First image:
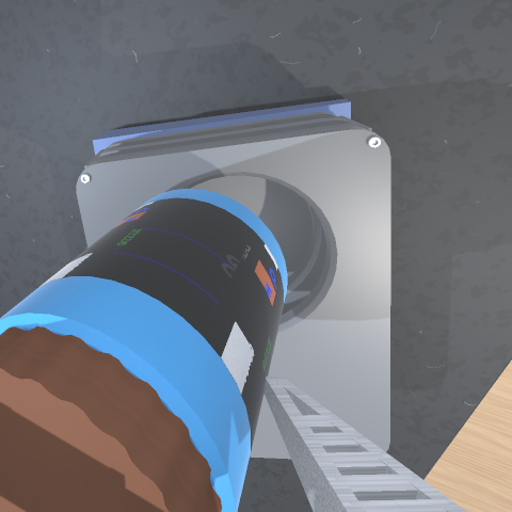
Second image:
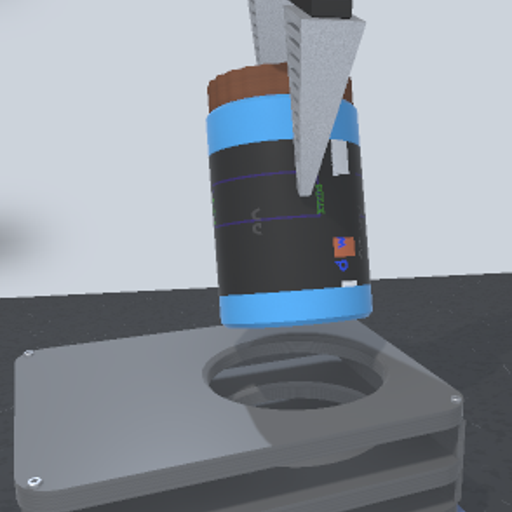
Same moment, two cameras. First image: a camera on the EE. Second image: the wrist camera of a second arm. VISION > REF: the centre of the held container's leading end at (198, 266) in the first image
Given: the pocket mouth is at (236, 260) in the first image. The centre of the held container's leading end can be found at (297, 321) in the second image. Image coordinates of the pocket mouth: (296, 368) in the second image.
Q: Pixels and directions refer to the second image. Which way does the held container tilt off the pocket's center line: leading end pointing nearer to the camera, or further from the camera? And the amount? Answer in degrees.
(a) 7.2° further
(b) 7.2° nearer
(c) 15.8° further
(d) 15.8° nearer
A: d
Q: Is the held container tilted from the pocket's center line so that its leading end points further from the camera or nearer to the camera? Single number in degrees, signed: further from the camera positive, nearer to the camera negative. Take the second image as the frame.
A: -15.8
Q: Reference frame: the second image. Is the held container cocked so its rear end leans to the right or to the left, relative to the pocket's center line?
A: Left
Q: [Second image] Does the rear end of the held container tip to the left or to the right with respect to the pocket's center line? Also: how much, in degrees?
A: 3.8° left
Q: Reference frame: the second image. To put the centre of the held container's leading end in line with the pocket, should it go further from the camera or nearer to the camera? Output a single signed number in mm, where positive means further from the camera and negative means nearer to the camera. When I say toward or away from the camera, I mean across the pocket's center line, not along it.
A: -16.0
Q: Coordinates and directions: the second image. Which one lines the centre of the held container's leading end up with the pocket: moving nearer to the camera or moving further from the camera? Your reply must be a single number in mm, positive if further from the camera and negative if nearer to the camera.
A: -16.0
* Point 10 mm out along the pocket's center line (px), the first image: (238, 272)
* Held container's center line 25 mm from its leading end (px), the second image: (293, 262)
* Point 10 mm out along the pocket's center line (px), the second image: (296, 345)
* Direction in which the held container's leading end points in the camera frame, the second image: [0.08, 1.00, -0.01]
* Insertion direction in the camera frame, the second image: [-0.01, 0.96, 0.26]
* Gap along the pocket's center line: 14.6 mm
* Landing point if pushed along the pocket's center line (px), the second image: (297, 353)
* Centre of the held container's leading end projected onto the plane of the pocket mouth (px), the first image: (198, 249)
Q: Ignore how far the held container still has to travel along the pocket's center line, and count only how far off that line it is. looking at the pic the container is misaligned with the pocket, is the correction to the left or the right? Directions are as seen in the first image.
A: to the right
